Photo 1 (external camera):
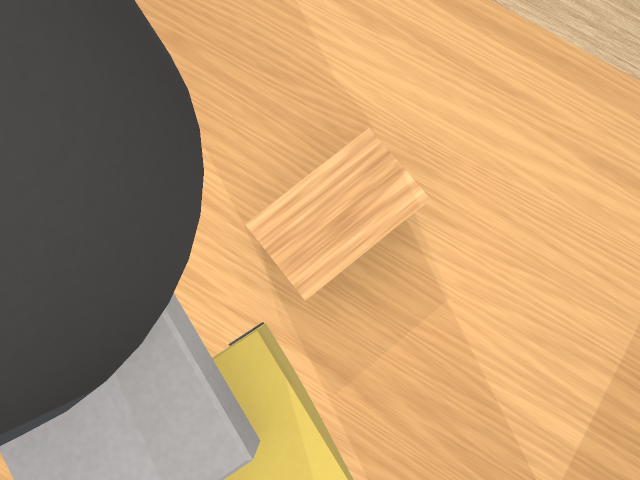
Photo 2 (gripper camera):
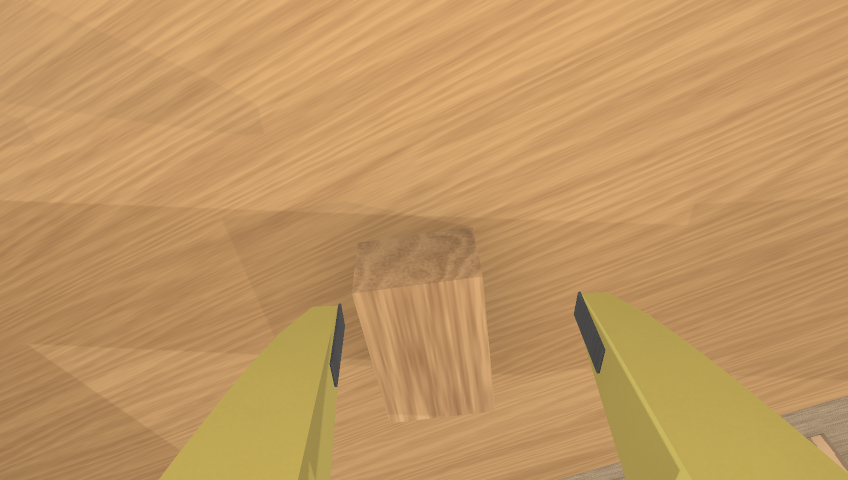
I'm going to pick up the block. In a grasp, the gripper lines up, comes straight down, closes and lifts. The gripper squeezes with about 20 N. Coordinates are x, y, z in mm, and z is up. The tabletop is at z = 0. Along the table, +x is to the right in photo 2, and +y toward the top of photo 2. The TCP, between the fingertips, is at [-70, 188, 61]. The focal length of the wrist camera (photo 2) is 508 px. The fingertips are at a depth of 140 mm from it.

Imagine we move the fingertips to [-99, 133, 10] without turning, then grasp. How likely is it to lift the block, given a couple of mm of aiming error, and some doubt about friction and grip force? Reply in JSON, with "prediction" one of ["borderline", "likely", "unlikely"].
{"prediction": "unlikely"}
